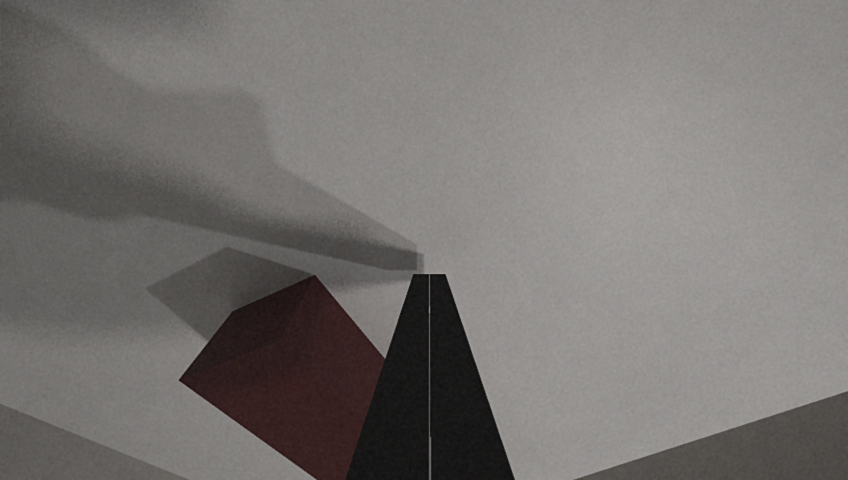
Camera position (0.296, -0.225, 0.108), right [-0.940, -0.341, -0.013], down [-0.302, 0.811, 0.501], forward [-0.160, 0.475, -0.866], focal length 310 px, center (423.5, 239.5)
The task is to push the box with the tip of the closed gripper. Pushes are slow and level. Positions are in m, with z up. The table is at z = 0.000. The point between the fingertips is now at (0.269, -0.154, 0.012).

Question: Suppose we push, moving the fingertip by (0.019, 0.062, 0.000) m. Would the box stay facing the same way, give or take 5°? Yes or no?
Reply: Yes

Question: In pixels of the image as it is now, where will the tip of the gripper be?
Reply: (345, 370)

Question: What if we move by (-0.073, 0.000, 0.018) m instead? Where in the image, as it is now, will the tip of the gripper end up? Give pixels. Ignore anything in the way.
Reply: (611, 368)
